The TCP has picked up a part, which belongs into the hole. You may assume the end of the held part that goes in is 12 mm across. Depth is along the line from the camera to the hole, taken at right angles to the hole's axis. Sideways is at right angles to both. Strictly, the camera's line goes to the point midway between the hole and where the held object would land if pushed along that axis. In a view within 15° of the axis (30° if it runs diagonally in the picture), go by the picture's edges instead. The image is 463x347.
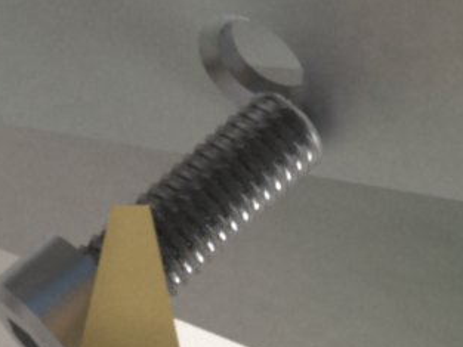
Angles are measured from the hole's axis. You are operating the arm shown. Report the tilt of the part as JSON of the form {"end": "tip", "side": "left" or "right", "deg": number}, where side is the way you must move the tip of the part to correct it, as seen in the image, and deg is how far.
{"end": "tip", "side": "left", "deg": 6.1}

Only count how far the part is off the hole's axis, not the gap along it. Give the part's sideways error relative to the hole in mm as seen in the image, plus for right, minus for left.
+8.3 mm

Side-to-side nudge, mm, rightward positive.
-8.3 mm

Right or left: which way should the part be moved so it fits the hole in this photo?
left

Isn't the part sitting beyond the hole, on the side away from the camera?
Yes

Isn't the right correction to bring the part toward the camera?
Yes

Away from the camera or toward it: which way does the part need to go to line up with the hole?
toward

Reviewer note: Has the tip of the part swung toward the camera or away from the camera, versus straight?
The tip has swung 10.8° toward the camera.
